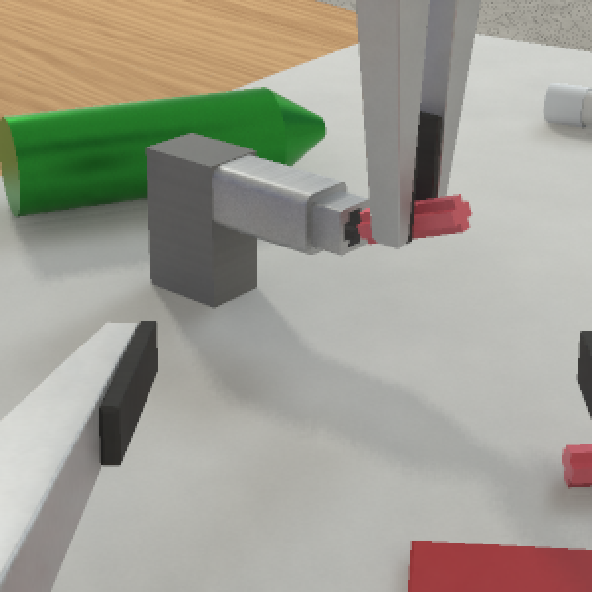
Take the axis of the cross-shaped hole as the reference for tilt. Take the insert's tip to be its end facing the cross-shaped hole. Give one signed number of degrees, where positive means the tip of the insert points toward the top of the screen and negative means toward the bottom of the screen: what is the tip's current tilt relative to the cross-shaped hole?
-20
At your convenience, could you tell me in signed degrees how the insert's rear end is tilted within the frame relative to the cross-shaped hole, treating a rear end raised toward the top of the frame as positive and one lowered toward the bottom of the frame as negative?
+20°
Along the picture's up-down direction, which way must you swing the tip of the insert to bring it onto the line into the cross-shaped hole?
Upward
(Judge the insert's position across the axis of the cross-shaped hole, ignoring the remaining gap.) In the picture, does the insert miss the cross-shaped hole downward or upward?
It misses upward in the picture.
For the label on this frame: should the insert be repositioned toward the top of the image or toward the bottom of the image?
Bottom
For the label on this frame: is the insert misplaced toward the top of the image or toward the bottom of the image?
Top
